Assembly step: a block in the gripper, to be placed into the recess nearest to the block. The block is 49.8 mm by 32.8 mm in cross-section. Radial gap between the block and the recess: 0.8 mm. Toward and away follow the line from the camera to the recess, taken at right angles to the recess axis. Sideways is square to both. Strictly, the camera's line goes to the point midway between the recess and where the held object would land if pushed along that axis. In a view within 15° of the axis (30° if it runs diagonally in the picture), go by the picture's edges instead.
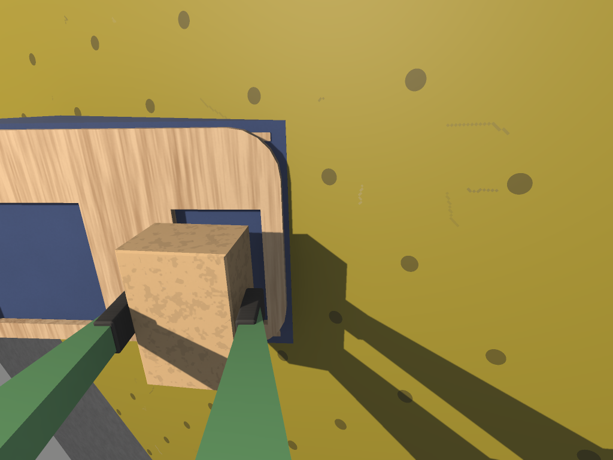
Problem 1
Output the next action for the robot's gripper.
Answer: Tilt the block's tail end 3° to the right and 3° toward the viewer, pivoting on its leading end. Then push it straight in.
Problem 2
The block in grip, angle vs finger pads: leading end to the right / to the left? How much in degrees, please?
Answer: Right, 7°
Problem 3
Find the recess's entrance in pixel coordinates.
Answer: (222, 270)
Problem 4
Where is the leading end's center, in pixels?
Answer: (210, 287)
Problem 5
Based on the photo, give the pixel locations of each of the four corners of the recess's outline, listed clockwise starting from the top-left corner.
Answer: (170, 209), (260, 209), (268, 324), (189, 322)
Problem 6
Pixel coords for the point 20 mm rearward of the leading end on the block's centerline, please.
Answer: (186, 321)
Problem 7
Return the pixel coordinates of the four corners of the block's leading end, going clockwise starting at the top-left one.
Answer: (157, 223), (247, 226), (257, 344), (179, 338)
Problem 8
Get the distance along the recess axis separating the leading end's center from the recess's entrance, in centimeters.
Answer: 1.46 cm
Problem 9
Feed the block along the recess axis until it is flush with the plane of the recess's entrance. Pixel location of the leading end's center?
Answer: (221, 268)
